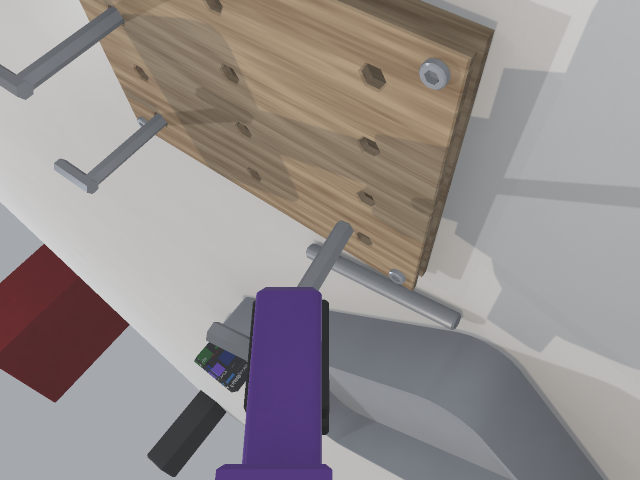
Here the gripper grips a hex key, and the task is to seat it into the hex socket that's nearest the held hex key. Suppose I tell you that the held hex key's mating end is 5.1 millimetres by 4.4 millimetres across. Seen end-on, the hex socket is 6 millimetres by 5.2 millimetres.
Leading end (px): (345, 226)
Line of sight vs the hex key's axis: 57 degrees
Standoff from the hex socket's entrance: 10.5 mm
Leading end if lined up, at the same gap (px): (343, 227)
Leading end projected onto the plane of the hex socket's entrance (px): (368, 198)
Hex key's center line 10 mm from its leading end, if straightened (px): (322, 254)
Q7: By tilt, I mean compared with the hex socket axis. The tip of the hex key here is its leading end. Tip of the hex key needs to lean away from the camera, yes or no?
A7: No
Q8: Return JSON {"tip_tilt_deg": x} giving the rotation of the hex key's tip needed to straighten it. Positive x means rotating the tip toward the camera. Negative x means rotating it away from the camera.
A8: {"tip_tilt_deg": 8}
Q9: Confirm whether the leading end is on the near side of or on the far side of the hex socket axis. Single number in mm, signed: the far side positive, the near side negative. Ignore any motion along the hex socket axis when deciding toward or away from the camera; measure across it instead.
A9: -1.1
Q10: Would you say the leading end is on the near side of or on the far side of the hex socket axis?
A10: Near side
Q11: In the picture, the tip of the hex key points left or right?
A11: left
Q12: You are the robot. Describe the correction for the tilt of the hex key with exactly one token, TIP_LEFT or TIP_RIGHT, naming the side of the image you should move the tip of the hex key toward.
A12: TIP_RIGHT
